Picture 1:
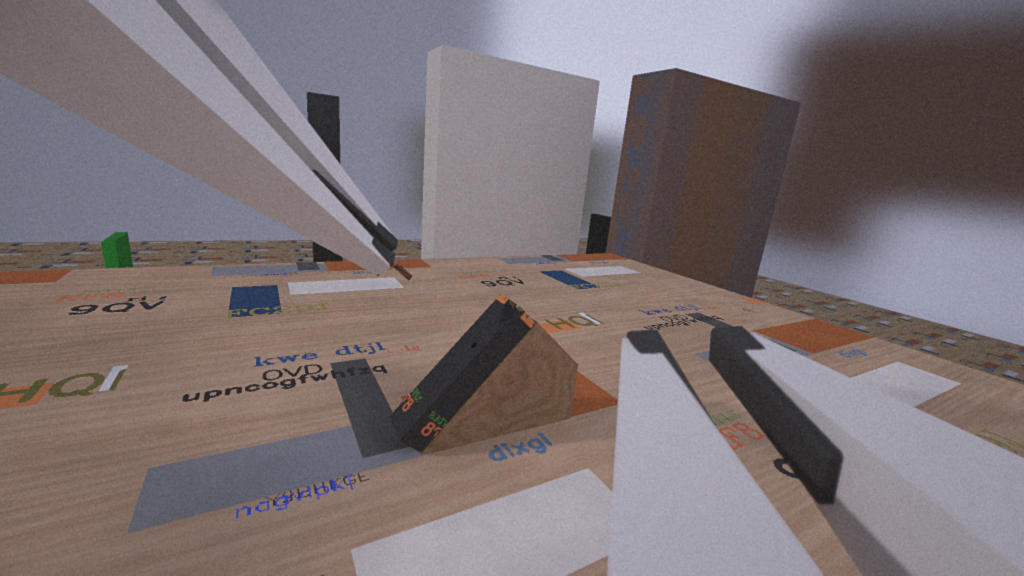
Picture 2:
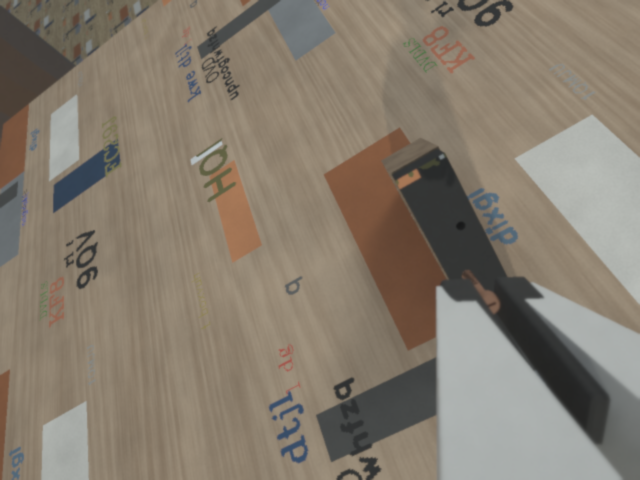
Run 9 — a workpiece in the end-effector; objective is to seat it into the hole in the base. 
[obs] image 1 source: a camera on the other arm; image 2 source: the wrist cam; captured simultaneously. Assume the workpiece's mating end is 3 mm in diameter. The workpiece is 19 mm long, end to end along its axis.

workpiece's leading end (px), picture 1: [410, 278]
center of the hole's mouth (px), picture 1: [474, 344]
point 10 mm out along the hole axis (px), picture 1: [460, 333]
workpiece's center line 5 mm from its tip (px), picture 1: [402, 270]
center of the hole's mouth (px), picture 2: [460, 225]
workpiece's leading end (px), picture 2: [466, 274]
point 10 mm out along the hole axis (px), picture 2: [468, 233]
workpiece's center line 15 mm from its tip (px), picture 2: [483, 298]
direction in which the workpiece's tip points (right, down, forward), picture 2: [0.06, -0.33, 0.94]
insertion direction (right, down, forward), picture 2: [0.06, -0.32, 0.94]
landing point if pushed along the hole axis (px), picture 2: [435, 229]
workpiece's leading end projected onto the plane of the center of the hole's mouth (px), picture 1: [471, 332]
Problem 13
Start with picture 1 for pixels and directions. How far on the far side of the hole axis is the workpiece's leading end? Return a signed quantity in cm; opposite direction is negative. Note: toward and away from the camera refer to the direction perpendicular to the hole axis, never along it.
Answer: 0.9
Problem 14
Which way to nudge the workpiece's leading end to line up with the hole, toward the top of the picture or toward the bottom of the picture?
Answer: down
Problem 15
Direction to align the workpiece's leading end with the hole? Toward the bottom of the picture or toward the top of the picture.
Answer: down
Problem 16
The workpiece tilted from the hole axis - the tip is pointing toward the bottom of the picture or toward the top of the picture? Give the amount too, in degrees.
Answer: 0°
